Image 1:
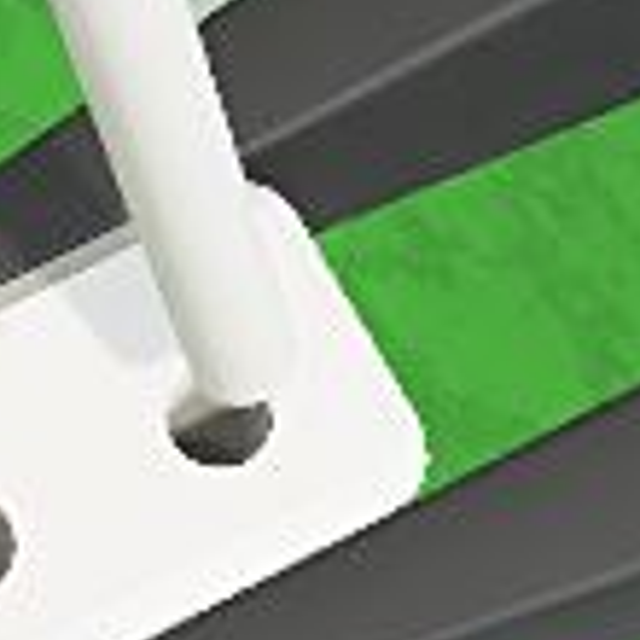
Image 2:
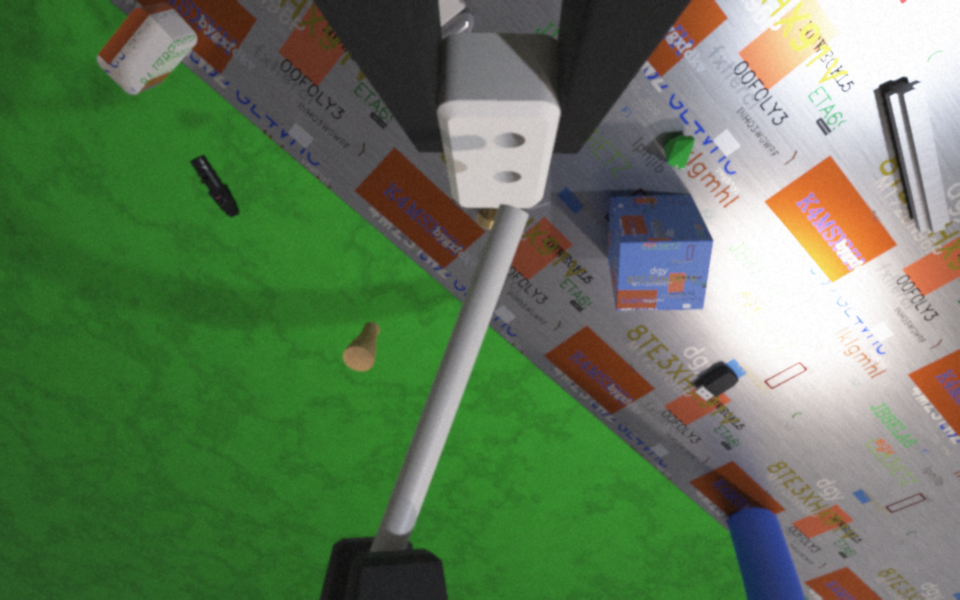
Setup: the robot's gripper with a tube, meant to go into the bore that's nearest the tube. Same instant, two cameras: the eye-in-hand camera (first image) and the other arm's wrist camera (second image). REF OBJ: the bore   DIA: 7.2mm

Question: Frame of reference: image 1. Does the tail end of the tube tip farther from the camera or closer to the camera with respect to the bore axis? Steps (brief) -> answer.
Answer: Tip at [243, 358]
30 mm back along its center line: [144, 72]
If it were straight, that would be at [302, 179]
The difference has a component of 70.0 px farther from the camera
At about 17.22 px/mm, that's 70.0 / 17.22 = 4.1 mm
Its tail end leans asin(4.1 / 30) = 8° that way, so its tip points closer to the camera
So: farther

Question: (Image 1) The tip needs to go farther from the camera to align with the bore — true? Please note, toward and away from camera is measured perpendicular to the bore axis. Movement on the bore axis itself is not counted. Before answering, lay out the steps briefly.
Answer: Image 1: tip at [243, 358], bore at [218, 417]
Image 2: tip at [513, 210], bore at [509, 140]
Let g be the gap along the axis, d the offset away from image 1's camera, and s the offset to the right in image 1
s ≈ 0.4 mm
In image 1 it looks 3.9 mm out along the axis: 0.32 g + 0.95 d = 3.9
In image 2 it looks 14.7 mm out along the axis: 0.88 g - 0.34 d - 0.32 s = 14.7
Solving: g = 16.3 mm, d = -1.4 mm
So: yes

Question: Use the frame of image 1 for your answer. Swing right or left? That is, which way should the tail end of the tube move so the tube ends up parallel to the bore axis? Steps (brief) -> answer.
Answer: Tip at [243, 358]
30 mm back along its center line: [144, 72]
If it were straight, that would be at [302, 179]
The difference has a component of 184.9 px left
At about 18.67 px/mm, that's 184.9 / 18.67 = 9.9 mm
Its tail end leans asin(9.9 / 30) = 19° that way, so its tip points right
So: right
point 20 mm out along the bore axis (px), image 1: [250, 318]
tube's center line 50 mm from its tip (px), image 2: [432, 428]
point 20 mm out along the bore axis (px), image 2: [508, 225]
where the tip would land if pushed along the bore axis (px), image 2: [514, 142]
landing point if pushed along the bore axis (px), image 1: [217, 436]

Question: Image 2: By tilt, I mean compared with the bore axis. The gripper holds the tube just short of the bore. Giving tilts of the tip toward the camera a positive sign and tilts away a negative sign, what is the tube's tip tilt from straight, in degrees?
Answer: +8°

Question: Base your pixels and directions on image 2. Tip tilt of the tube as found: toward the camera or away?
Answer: As found, the tip is tilted 8° toward the camera.
